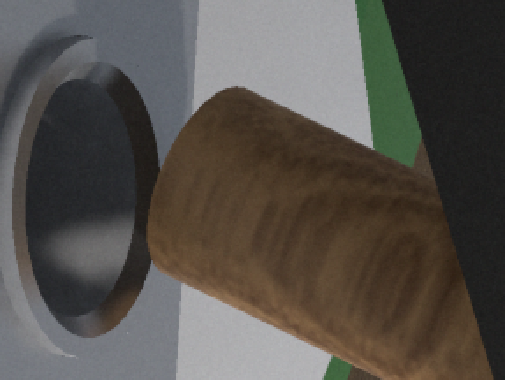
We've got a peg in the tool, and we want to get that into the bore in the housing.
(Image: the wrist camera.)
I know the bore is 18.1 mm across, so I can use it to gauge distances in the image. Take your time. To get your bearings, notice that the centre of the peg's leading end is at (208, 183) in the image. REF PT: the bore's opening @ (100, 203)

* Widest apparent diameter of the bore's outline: 238 px
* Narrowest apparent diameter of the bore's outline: 115 px
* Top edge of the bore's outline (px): (107, 83)
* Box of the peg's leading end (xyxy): [147, 86, 263, 275]
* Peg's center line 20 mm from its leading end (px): (418, 284)
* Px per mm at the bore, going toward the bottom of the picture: 13.1
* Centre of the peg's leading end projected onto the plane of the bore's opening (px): (159, 176)

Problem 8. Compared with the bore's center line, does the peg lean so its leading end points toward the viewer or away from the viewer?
Away

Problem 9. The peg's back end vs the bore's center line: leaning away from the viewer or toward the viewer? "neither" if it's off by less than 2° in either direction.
Toward

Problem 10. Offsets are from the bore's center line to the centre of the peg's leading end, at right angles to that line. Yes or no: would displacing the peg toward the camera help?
Yes

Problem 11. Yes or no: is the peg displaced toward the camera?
No

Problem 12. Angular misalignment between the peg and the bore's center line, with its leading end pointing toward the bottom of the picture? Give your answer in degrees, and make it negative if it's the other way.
-17

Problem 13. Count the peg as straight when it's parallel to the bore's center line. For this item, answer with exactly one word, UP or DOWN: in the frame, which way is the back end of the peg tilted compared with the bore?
DOWN
